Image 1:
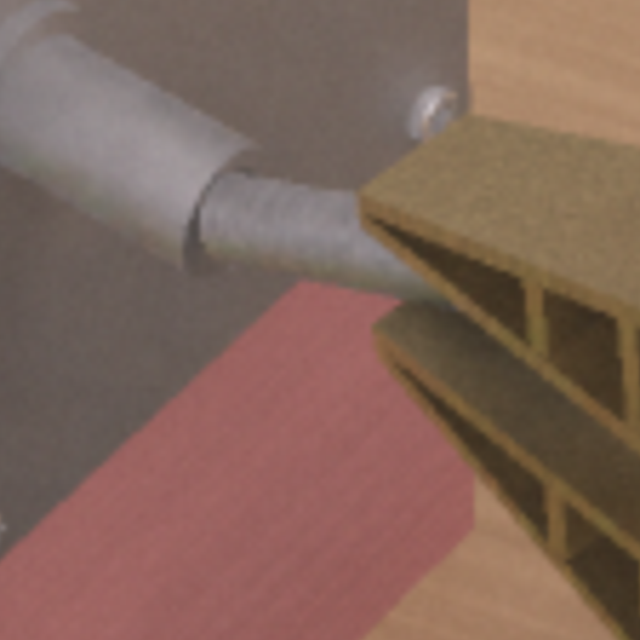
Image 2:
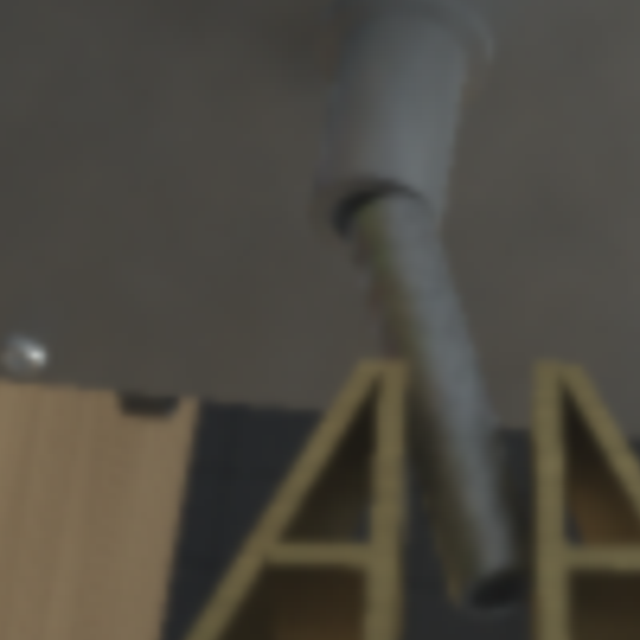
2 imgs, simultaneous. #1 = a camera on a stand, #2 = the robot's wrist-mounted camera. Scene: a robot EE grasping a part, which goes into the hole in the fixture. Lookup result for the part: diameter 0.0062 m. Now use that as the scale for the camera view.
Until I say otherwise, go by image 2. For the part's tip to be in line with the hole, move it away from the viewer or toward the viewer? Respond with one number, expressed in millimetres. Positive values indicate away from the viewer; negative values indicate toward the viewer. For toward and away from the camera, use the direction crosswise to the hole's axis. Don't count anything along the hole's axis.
+1.6

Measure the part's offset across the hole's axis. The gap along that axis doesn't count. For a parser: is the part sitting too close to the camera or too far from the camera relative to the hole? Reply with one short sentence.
It is too close to the camera.

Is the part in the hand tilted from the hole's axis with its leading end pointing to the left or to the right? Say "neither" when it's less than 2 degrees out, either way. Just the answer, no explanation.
left

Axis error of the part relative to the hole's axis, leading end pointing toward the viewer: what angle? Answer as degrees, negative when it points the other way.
+0.3

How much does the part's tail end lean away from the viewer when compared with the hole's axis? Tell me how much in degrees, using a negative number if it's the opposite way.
+0.3
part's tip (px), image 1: [229, 218]
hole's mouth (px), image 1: [229, 212]
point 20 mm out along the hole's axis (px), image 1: [461, 347]
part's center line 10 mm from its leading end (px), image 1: [341, 240]
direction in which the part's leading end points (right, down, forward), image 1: [-0.76, -0.21, 0.62]
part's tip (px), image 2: [389, 223]
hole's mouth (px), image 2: [373, 221]
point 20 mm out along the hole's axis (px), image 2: [334, 441]
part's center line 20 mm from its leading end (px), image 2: [456, 449]
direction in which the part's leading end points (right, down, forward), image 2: [-0.24, -0.77, 0.59]
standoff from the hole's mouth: 1.2 mm
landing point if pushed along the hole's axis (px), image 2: [391, 210]
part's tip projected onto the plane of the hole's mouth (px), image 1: [215, 210]
